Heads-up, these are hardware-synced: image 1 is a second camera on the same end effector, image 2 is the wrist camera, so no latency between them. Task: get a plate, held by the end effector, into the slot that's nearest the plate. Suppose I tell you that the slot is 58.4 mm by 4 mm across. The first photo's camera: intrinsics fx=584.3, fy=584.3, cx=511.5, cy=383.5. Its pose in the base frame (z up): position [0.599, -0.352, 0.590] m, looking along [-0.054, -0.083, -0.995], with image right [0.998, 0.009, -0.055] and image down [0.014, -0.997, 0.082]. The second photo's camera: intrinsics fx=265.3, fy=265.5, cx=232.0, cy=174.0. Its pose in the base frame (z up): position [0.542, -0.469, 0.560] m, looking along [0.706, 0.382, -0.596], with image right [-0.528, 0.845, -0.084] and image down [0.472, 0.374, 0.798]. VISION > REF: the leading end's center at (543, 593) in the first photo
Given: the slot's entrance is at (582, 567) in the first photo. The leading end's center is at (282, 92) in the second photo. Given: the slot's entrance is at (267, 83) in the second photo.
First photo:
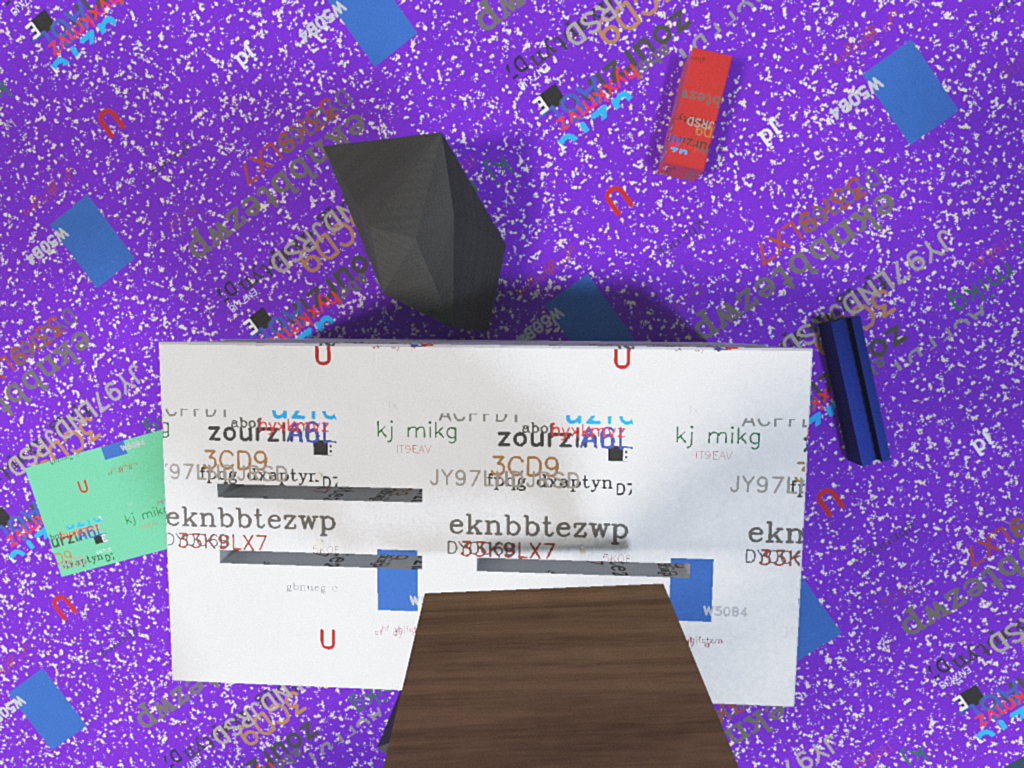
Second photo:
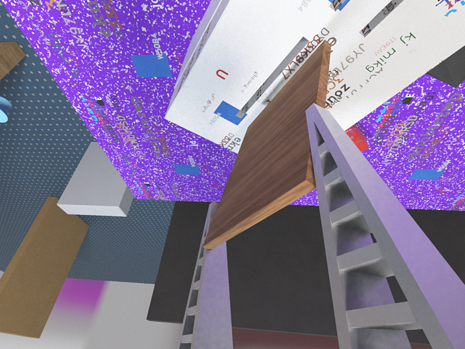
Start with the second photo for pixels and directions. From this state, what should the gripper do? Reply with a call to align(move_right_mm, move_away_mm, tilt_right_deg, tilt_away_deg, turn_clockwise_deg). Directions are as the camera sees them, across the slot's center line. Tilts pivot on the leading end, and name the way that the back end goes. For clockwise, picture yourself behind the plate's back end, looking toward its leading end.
align(-7.5, 7.4, 10, 5, 3)
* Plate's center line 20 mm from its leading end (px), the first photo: (548, 652)
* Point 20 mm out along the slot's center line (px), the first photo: (587, 600)
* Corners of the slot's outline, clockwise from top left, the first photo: (476, 557), (690, 563), (689, 578), (476, 571)
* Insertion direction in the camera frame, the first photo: [0.06, -0.08, 1.00]
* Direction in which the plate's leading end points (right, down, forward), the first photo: [0.00, -0.27, 0.96]
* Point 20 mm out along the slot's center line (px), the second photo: (267, 107)
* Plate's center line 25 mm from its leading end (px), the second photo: (273, 125)
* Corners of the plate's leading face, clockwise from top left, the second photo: (324, 39), (331, 44), (252, 130), (247, 126)
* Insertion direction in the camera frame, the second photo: [0.08, -0.80, 0.60]
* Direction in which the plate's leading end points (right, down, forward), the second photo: [0.27, -0.74, 0.62]
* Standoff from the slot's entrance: 19.2 mm
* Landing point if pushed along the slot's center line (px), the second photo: (281, 69)
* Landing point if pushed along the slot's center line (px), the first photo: (543, 563)

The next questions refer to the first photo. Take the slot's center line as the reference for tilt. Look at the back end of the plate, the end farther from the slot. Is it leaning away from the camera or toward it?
Away

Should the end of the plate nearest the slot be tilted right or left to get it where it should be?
right
